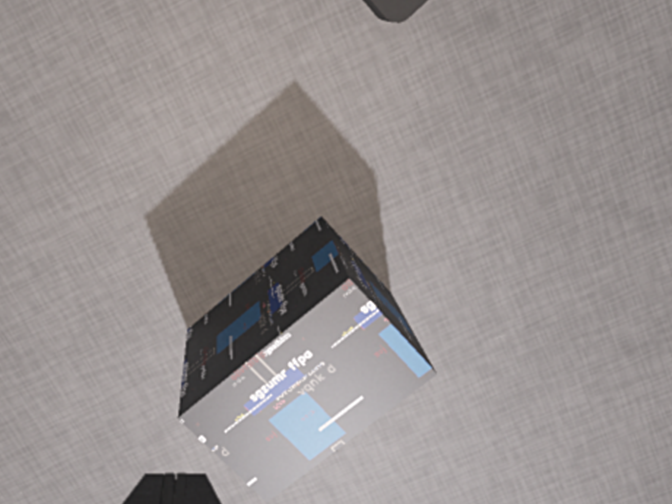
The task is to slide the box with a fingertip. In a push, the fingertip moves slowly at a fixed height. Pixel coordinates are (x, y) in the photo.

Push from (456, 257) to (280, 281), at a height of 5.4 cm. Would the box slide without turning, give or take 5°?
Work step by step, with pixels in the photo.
In the photo, it goes mostly left.
The center of mass is at (296, 348). Projected to the push's height, it's at (299, 364).
The push's line passes above the center of mass.
Pushing left, above the center of mass, turns it counterclockwise.
Answer: No
